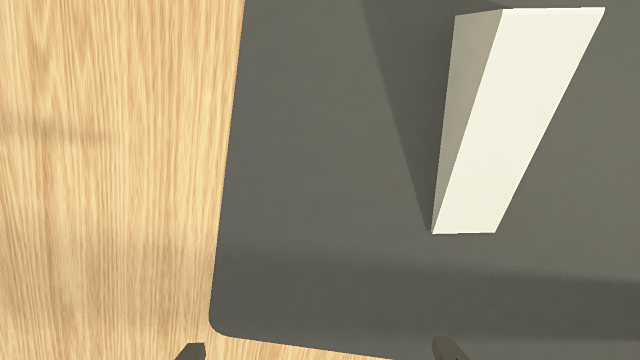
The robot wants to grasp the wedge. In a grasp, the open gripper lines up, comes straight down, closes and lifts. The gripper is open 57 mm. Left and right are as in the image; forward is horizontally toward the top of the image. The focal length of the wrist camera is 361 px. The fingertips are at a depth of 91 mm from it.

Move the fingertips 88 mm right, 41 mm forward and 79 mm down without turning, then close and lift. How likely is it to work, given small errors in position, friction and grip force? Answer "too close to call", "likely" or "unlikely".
unlikely

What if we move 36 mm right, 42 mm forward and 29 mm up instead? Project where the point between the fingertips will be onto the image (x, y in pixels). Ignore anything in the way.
(592, 275)

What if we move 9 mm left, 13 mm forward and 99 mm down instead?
(296, 165)

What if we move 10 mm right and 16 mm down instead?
(352, 301)

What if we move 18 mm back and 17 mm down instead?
(318, 345)
